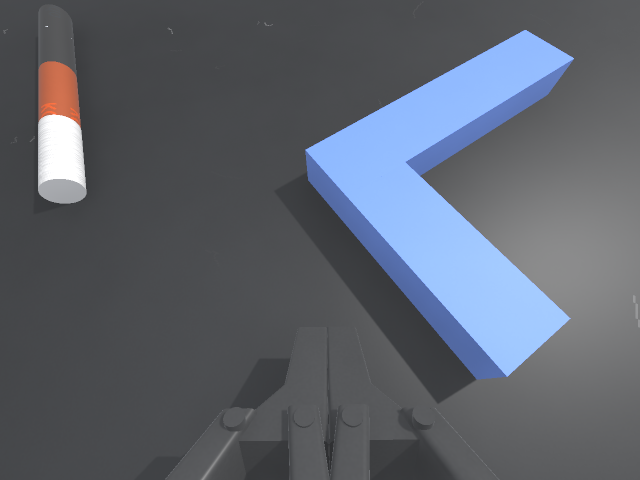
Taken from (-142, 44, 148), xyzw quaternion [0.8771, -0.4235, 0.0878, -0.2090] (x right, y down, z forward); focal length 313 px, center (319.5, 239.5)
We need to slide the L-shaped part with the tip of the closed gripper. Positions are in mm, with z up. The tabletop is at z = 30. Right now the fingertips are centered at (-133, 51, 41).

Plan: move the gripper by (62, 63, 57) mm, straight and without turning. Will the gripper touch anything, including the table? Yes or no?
No

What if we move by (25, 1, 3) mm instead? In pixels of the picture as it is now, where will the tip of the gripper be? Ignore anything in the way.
(371, 290)

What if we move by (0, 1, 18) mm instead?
(323, 342)

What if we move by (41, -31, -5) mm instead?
(470, 316)

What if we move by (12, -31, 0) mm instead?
(432, 387)

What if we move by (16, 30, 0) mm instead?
(289, 263)
